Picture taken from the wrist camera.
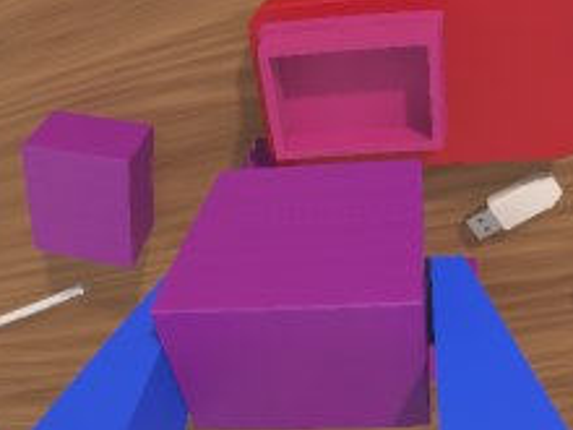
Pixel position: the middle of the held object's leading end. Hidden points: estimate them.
(326, 220)

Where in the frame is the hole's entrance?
(352, 99)

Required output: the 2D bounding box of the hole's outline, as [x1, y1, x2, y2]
[268, 45, 433, 151]

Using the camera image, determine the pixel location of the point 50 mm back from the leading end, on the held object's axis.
(296, 368)

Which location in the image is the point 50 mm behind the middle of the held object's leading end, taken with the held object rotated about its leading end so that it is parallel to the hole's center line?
(301, 379)

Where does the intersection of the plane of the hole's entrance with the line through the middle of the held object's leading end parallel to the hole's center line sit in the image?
(347, 102)

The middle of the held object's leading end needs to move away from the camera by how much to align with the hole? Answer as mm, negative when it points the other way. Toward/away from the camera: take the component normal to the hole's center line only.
-1

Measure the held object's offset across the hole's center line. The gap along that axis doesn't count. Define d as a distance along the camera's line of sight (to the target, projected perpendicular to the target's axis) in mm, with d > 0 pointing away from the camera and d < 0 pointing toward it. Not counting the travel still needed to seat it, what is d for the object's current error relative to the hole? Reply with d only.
1

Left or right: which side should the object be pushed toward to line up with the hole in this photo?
right

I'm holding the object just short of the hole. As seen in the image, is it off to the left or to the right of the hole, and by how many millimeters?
To the left, 1 mm

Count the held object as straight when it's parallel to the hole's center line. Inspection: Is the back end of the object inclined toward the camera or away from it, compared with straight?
The back end is inclined 3° toward the camera.

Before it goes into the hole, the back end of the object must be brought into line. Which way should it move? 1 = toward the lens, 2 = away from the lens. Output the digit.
2

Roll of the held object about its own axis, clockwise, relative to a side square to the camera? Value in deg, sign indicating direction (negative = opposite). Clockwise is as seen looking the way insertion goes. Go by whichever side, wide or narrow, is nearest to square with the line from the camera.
-18
